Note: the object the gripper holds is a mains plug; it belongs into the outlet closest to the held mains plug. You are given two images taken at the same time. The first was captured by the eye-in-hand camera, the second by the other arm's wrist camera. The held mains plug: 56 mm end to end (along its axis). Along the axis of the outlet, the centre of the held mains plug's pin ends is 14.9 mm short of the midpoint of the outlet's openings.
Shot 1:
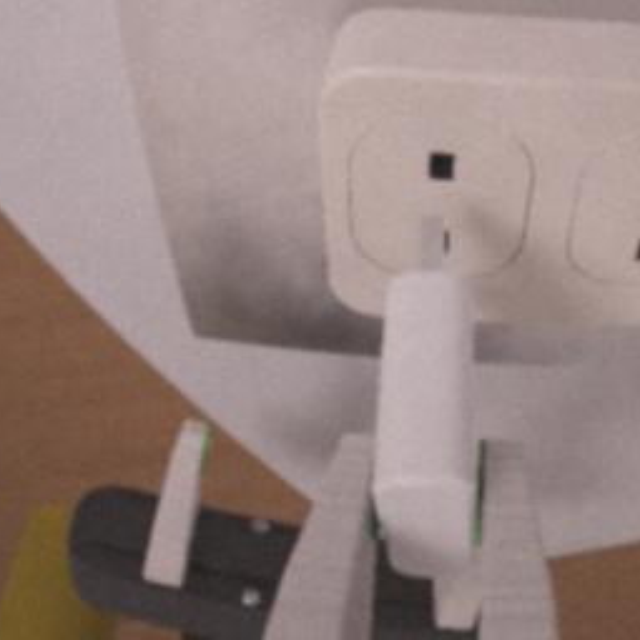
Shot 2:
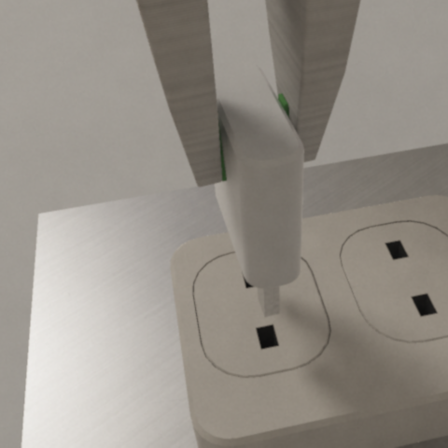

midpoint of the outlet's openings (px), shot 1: [439, 206]
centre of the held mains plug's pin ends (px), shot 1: [435, 265]
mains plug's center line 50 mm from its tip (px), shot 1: [429, 503]
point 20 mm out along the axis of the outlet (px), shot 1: [434, 280]
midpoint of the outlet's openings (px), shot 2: [259, 305]
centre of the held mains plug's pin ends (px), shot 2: [257, 276]
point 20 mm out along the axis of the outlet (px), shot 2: [255, 259]
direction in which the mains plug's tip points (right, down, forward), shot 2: [0.02, 0.74, 0.67]
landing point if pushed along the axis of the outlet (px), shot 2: [260, 310]
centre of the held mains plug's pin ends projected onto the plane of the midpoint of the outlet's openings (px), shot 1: [438, 211]
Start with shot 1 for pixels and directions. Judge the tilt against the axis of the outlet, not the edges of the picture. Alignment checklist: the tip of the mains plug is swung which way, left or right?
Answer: left
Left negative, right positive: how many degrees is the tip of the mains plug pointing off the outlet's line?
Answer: -2°
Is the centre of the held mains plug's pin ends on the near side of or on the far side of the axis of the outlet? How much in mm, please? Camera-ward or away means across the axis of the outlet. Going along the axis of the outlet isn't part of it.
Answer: far side, 2 mm
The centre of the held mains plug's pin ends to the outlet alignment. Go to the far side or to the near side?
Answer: near side
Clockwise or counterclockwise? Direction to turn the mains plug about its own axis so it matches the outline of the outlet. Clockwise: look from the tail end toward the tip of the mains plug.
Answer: clockwise
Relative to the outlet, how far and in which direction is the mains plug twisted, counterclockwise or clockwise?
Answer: It's twisted 4° counterclockwise.
